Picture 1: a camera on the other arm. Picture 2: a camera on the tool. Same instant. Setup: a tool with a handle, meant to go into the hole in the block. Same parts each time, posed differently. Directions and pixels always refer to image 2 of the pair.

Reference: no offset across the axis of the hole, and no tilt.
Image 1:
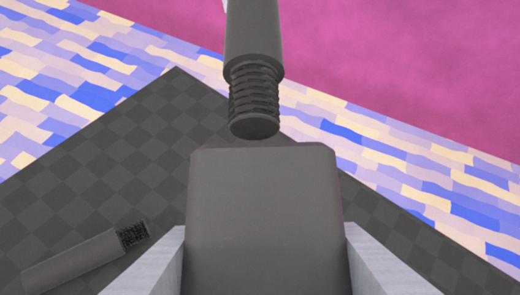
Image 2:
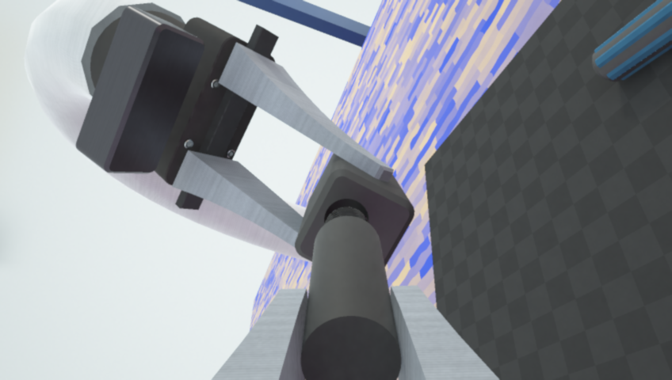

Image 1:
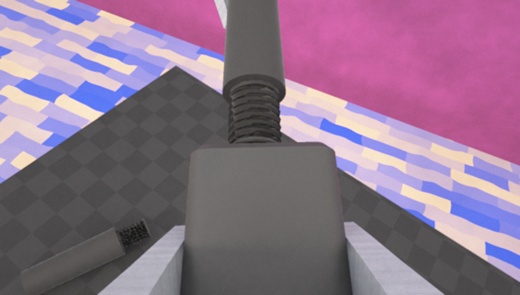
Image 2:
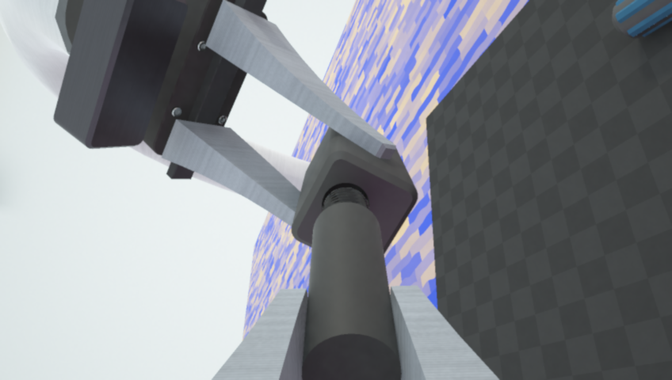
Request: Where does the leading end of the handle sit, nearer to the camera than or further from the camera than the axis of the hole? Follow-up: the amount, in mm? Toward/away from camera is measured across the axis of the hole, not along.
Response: further, 0.2 mm
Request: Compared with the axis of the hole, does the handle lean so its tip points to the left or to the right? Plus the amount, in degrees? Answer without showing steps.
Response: 0 degrees
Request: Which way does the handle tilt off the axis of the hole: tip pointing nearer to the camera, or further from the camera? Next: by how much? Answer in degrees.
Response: 0 degrees
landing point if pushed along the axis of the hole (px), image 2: [345, 205]
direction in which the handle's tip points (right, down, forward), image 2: [0.01, -0.33, 0.94]

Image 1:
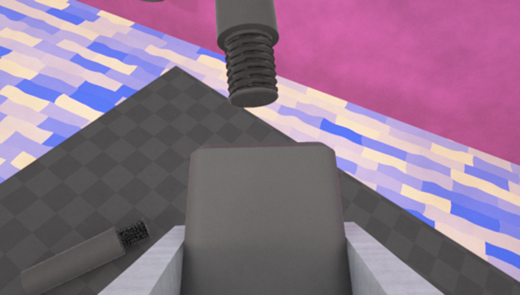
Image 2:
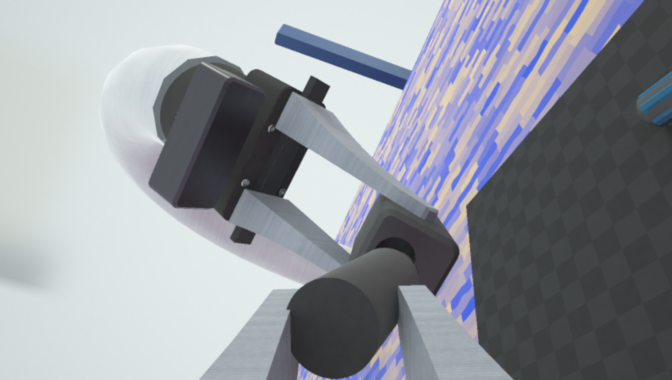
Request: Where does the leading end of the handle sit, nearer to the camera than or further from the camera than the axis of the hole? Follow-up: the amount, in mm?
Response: nearer, 0.1 mm
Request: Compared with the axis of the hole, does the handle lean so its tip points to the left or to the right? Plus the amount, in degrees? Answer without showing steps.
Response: right, 9 degrees
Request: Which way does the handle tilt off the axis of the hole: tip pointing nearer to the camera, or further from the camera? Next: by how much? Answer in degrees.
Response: further, 12 degrees
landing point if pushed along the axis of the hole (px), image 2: [393, 257]
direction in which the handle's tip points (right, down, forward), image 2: [0.27, 0.06, 0.96]

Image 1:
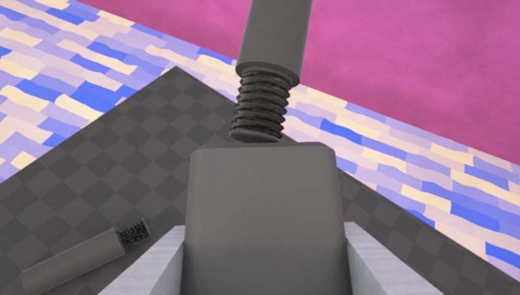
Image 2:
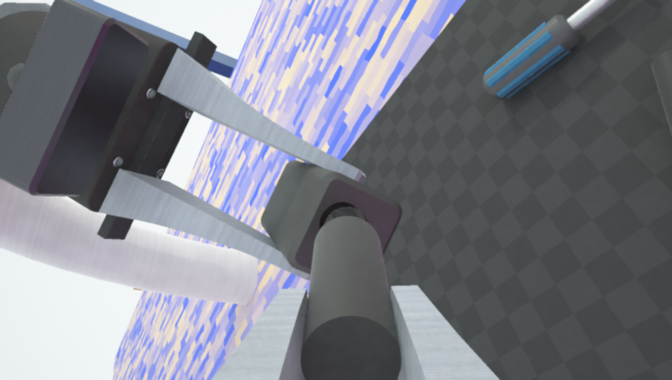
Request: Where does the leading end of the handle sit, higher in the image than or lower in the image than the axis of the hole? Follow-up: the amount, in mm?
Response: 0.0 mm
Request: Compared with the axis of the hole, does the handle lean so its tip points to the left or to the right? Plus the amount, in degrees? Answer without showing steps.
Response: right, 19 degrees
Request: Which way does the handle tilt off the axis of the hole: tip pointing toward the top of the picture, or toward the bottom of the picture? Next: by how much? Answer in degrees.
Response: up, 4 degrees
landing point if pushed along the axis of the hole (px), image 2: [341, 224]
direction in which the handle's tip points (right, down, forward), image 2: [0.01, -0.21, 0.98]
